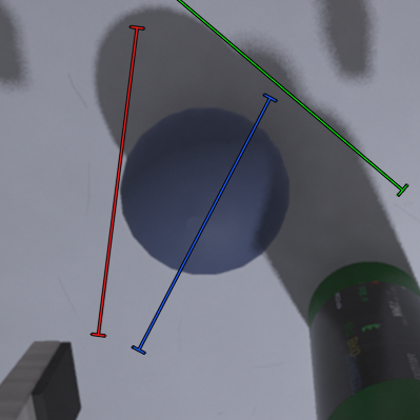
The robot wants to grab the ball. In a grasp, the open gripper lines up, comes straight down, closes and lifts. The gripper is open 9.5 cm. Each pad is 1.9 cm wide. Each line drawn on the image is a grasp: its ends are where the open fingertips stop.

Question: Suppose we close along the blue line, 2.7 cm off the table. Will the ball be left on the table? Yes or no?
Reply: No
